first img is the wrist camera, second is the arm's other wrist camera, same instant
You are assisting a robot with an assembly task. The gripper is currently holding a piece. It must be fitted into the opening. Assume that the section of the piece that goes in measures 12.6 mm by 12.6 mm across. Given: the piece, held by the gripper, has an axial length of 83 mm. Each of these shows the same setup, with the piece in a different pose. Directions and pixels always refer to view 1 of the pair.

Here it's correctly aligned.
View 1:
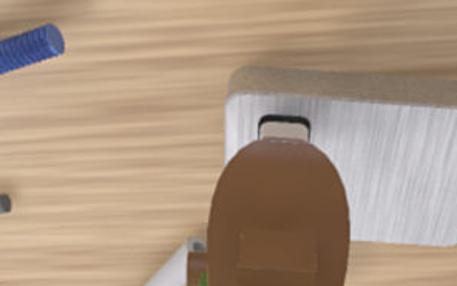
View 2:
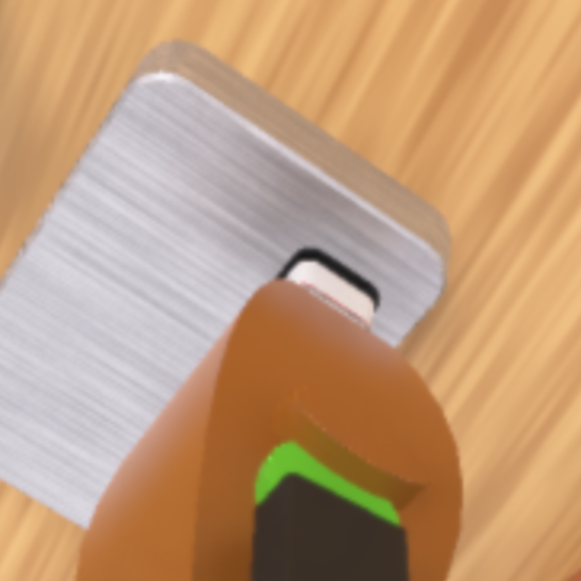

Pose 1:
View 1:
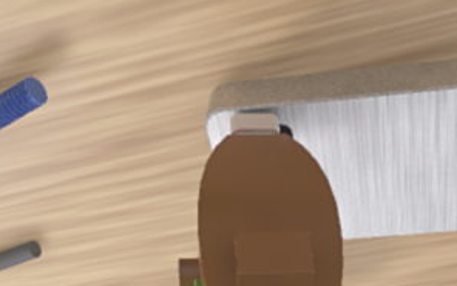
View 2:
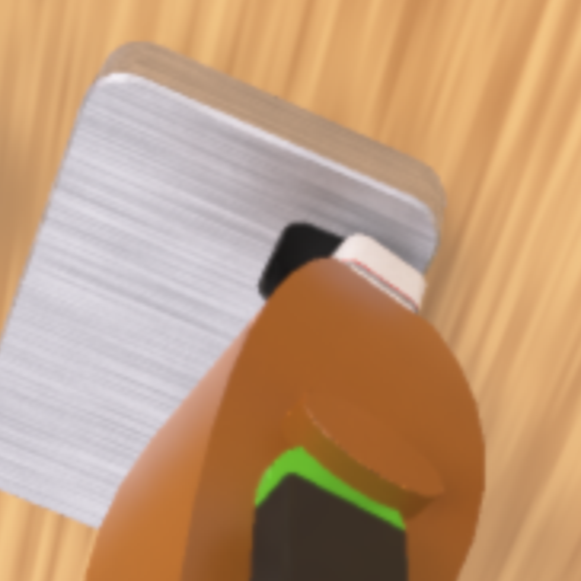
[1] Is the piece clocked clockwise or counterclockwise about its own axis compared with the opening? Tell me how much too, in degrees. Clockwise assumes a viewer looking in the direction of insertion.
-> 11° clockwise
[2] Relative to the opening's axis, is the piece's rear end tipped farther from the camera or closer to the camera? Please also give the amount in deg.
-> 2° farther
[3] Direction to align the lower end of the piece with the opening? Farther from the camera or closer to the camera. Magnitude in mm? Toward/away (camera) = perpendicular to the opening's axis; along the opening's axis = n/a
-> 6 mm farther
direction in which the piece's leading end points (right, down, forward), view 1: [-0.08, -0.77, 0.63]
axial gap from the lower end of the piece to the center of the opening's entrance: 2 mm

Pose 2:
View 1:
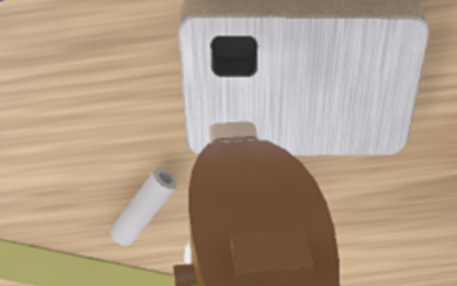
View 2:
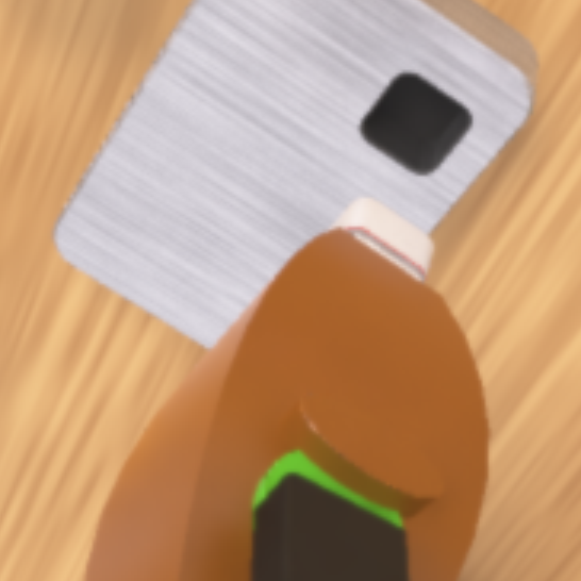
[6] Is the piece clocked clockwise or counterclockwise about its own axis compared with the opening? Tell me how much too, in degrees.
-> 1° clockwise
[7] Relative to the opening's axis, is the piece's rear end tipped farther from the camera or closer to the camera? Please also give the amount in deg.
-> 0°
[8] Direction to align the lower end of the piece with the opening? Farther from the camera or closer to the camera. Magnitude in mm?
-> 2 mm closer
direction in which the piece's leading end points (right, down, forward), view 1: [-0.17, -0.74, 0.66]
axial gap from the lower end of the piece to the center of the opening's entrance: 38 mm

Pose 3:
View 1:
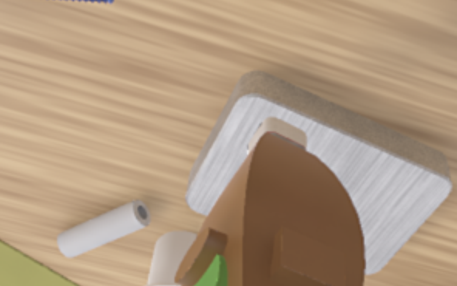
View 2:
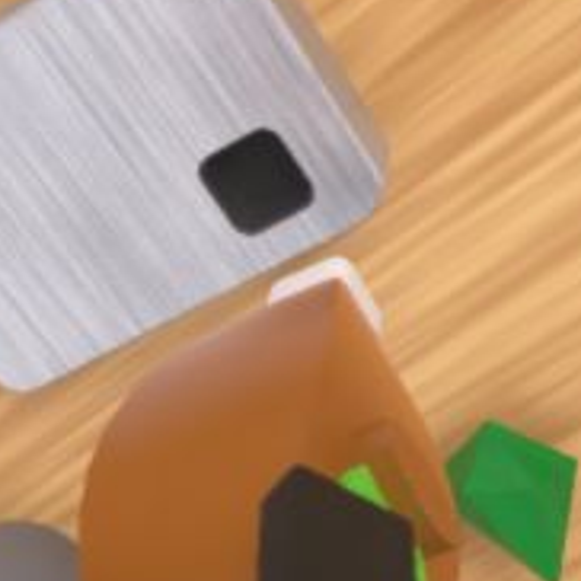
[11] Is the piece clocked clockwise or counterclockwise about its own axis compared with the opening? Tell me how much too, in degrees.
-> 3° clockwise
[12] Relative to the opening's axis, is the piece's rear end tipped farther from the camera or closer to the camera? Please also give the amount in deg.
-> 0°
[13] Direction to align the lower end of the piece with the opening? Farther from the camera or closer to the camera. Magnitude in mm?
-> 15 mm farther
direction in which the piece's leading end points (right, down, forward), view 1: [0.03, -0.74, 0.67]
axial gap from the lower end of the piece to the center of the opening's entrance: 18 mm

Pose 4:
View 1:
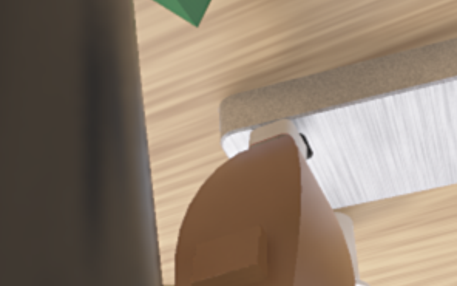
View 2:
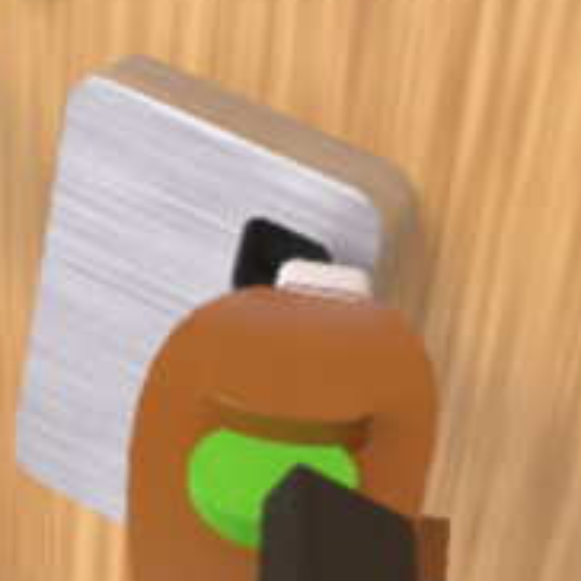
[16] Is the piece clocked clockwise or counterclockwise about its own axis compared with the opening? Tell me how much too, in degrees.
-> 8° counterclockwise
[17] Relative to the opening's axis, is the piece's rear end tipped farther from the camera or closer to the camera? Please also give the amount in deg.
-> 18° closer
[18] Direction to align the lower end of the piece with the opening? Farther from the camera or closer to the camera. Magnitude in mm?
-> 8 mm farther
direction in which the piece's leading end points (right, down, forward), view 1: [0.04, -0.74, 0.68]
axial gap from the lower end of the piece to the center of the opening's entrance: 2 mm

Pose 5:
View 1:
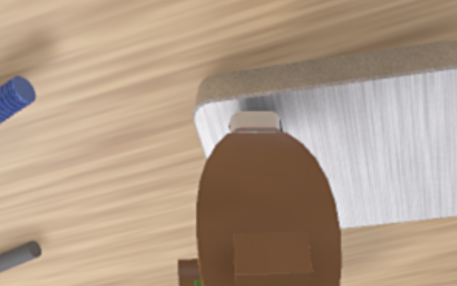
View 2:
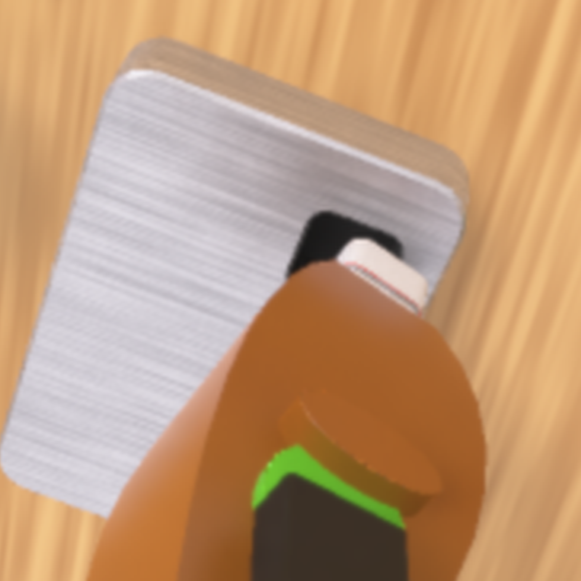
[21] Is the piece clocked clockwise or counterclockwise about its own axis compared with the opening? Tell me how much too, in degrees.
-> 13° clockwise
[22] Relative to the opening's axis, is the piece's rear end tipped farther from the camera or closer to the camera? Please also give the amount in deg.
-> 3° farther
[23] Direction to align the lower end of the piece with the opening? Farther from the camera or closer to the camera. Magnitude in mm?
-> 4 mm farther
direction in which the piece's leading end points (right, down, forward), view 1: [-0.08, -0.77, 0.63]
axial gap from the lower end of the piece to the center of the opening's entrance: 3 mm
